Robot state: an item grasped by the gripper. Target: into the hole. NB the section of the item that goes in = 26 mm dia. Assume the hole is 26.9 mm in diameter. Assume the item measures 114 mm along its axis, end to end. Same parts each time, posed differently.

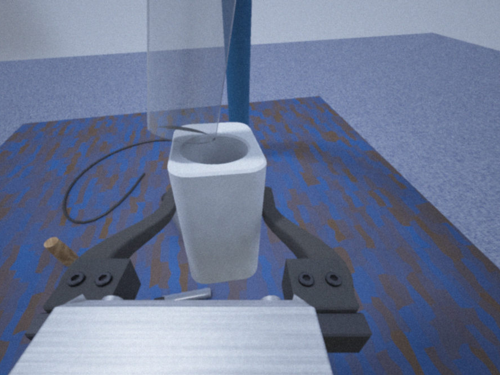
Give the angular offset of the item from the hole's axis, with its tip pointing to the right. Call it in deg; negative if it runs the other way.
-12

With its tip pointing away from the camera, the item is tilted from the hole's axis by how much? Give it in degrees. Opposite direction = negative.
-7

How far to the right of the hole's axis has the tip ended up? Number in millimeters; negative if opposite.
-12.2
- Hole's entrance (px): (215, 146)

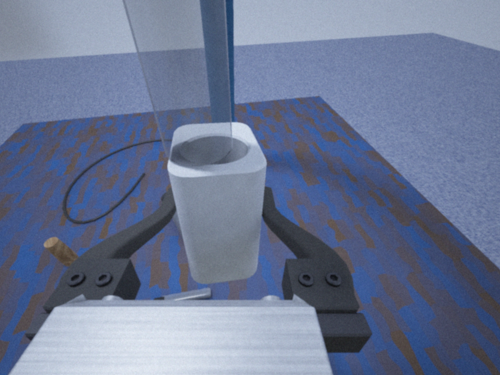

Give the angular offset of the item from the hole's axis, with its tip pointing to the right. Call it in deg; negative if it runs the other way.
2

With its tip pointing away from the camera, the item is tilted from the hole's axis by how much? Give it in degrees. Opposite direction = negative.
4

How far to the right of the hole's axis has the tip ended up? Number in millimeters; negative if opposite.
-6.3
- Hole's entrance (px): (215, 146)

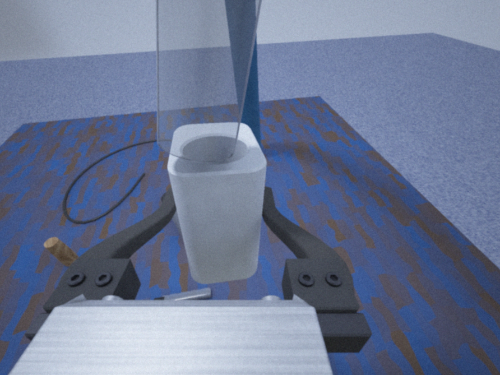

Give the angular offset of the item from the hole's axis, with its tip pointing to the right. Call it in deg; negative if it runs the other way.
-11

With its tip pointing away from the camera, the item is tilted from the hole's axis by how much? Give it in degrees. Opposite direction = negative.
-6

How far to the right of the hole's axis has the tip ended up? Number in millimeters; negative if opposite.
-6.7
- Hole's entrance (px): (215, 146)

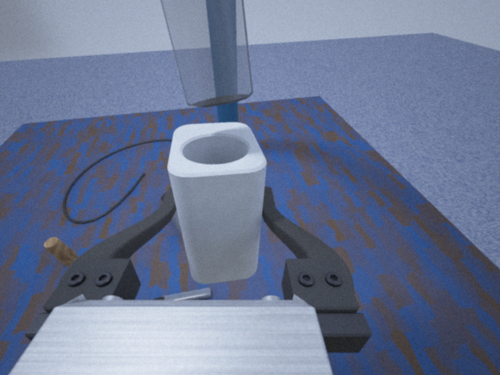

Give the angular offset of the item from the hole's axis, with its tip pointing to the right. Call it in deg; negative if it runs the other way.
8

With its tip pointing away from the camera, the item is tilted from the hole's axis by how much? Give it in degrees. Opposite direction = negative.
-7

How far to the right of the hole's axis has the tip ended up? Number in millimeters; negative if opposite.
3.0
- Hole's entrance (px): (215, 146)

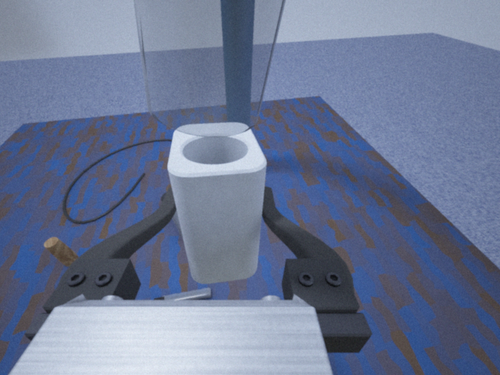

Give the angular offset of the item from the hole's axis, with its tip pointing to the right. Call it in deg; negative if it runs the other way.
-8

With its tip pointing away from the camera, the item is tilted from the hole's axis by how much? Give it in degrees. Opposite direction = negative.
8

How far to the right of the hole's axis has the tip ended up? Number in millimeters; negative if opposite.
-2.4
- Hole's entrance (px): (215, 146)
